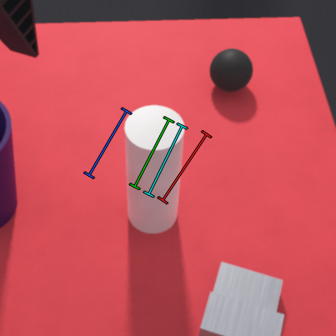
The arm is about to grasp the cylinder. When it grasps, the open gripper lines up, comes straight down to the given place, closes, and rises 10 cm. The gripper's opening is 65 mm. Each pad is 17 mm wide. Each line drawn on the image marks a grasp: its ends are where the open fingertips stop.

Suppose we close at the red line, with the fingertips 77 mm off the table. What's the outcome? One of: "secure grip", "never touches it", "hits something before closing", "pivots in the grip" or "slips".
slips
